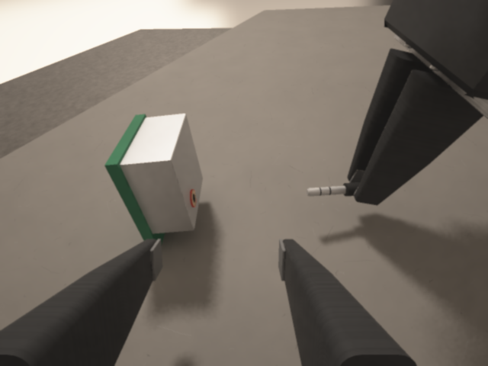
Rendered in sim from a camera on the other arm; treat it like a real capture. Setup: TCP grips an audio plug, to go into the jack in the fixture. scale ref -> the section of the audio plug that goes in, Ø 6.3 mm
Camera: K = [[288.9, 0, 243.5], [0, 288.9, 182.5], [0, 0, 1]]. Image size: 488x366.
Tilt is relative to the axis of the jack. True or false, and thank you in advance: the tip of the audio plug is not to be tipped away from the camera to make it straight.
False
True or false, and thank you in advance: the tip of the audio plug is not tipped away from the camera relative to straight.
True
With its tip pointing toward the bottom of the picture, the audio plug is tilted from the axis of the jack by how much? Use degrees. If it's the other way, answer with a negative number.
-1
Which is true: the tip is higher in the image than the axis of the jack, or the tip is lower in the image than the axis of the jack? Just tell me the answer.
Lower
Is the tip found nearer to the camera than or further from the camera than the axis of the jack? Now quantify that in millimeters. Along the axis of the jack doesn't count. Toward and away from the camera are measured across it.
Can't tell exactly from this view: somewhere between 5 mm nearer and 9 mm further. I'd look again from closer, or from another side.
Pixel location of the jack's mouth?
(193, 198)
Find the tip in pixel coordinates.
(307, 192)
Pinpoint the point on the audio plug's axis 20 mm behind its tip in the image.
(332, 190)
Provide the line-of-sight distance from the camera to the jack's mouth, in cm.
22.7 cm
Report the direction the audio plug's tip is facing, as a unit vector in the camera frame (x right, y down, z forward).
[-0.99, 0.06, -0.09]
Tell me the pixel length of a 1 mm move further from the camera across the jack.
0.3
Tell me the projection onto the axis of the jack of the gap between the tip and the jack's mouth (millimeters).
87
